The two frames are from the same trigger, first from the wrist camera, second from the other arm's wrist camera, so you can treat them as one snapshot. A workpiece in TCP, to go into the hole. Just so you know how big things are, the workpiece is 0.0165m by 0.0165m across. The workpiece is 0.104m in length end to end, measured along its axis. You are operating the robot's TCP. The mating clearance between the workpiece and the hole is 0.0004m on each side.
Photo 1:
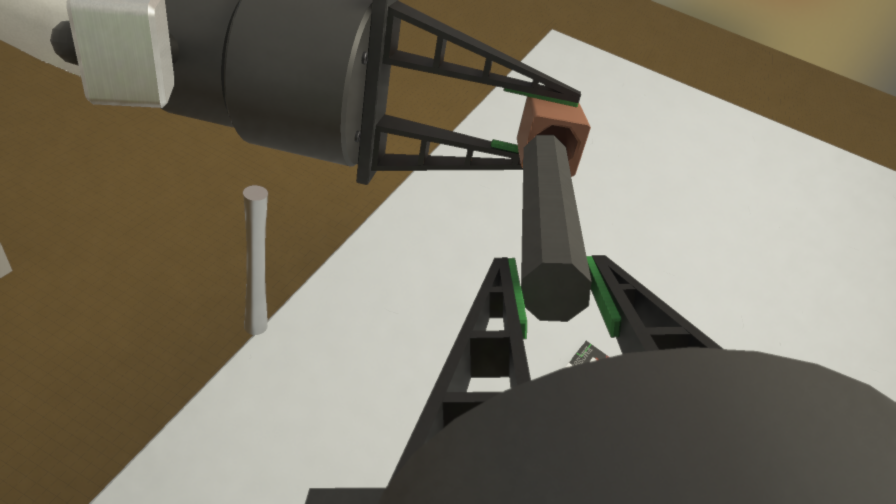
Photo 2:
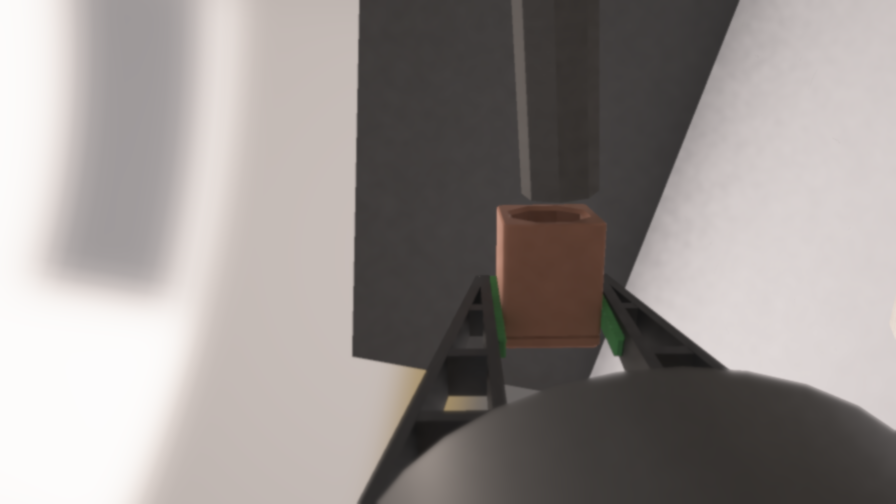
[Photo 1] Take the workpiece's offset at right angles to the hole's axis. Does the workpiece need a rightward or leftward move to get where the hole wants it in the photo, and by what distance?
Rightward, 5.2 mm
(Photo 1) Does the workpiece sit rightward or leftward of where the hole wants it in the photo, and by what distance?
Leftward, 5.2 mm
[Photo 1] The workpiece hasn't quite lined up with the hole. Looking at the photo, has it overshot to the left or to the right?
It has overshot to the left.
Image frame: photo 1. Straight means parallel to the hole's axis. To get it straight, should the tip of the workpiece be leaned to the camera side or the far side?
Lean it 7° to the camera side.
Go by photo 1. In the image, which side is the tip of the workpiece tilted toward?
Right
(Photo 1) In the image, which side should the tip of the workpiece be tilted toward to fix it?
Left
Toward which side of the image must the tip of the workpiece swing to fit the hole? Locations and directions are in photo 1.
Left
